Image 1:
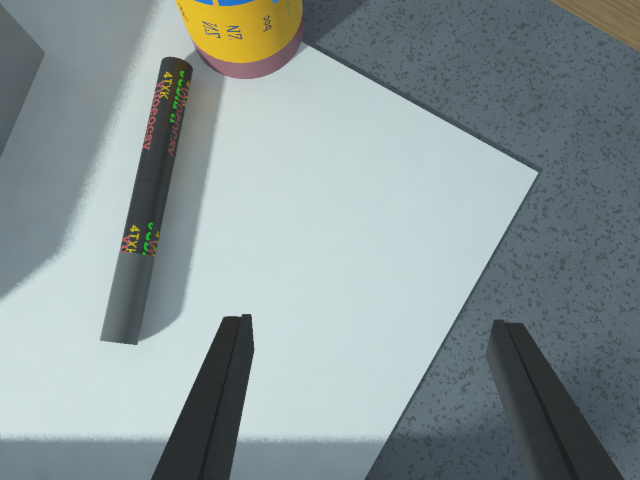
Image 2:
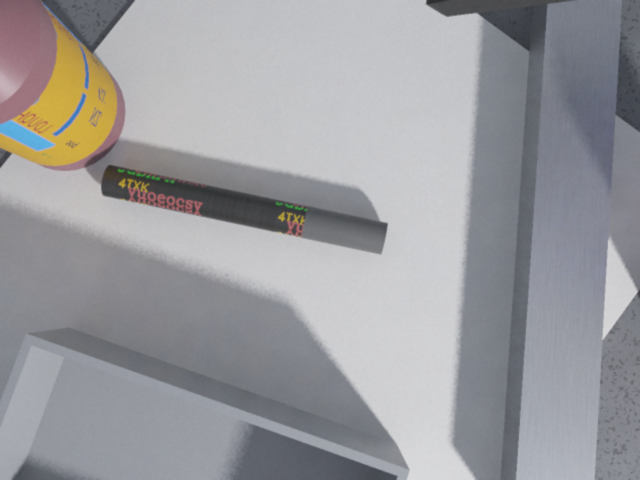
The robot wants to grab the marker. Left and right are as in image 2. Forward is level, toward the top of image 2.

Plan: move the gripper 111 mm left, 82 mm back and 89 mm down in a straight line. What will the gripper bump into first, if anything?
Nothing
